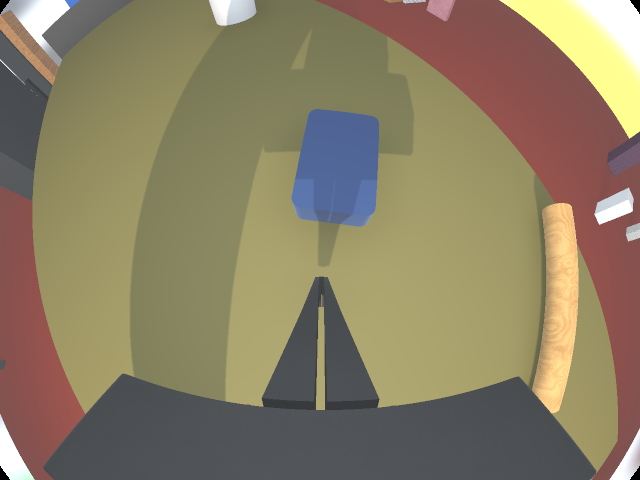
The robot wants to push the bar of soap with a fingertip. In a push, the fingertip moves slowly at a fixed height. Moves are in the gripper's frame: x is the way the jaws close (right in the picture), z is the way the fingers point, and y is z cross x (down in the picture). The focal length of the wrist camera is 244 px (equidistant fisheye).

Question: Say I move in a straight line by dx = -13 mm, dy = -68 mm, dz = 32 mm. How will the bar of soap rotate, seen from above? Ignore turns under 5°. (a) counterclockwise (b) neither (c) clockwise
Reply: c

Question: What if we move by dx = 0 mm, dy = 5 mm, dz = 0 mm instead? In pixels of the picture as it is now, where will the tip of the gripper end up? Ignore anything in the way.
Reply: (321, 288)
